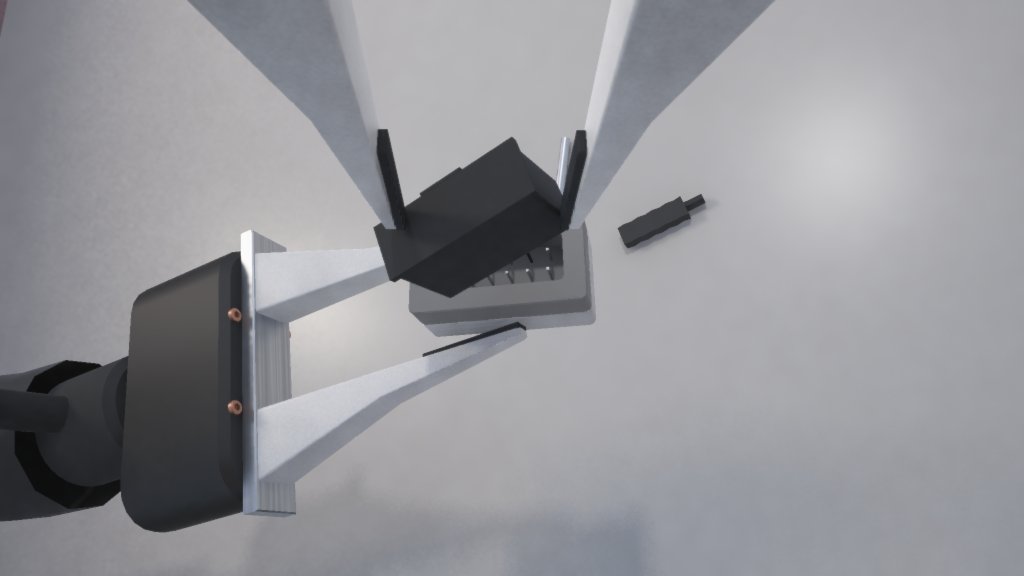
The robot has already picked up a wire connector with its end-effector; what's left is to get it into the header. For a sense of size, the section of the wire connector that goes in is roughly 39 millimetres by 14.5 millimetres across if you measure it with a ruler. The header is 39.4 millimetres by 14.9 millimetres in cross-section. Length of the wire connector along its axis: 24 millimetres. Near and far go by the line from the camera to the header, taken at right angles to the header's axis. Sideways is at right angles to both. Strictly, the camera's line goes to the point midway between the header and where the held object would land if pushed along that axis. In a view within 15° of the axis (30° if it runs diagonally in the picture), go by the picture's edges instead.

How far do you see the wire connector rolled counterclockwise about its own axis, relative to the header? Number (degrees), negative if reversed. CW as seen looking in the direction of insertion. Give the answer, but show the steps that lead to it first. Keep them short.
Across its leading end, its midline runs from (440, 276) to (565, 201)
Matched to the header, that would run from (436, 254) to (571, 224)
So it's rolled about 19° counterclockwise
So: 19
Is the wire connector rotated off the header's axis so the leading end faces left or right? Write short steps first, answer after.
Leading end at (500, 240)
20 mm back along its center line: (459, 215)
If it were straight, that would be at (481, 204)
The difference has a component of 24.9 px left
At about 4.33 px/mm, that's 24.9 / 4.33 = 5.8 mm
Its back end leans asin(5.8 / 20) = 17° that way, so its leading end points right
So: right
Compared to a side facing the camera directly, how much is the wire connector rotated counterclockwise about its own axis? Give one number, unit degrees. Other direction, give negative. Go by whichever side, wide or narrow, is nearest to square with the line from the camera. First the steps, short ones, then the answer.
Across its leading end, its midline runs from (440, 276) to (565, 201)
Square to the camera, that would run from (462, 305) to (539, 173)
So it's rolled about 33° clockwise
So: -33
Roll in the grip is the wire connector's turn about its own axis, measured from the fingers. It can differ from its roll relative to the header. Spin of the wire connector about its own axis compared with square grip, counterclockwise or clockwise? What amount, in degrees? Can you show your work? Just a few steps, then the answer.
Across its leading end, its midline runs from (440, 276) to (565, 201)
Square in the fingers, that would run from (436, 251) to (571, 227)
So it's rolled about 21° counterclockwise
So: 21° counterclockwise
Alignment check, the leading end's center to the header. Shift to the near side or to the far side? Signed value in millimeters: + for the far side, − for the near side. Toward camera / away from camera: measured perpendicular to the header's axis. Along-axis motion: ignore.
7.2
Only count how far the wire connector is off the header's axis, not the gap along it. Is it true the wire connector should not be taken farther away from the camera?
No
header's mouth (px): (495, 261)
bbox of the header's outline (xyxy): [429, 231, 564, 291]
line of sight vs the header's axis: 26°
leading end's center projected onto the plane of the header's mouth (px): (519, 274)
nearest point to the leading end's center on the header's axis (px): (474, 226)
